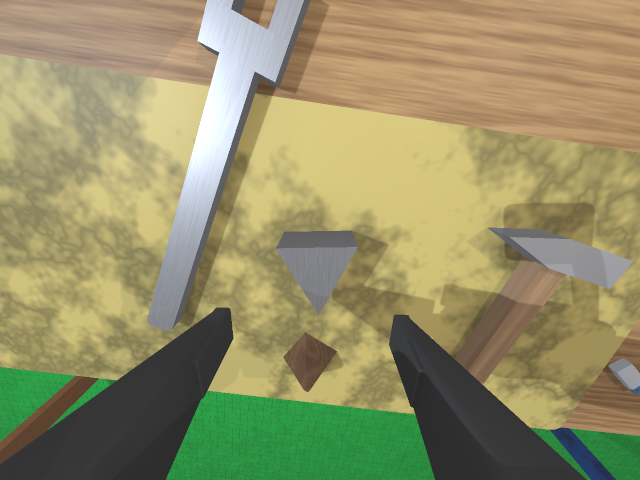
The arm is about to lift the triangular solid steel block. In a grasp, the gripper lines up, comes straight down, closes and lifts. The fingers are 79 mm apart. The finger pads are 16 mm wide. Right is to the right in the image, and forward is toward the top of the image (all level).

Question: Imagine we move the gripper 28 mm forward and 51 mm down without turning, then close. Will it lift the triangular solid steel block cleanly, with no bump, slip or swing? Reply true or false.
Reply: true

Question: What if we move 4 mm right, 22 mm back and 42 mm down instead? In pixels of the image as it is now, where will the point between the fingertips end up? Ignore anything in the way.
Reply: (321, 311)
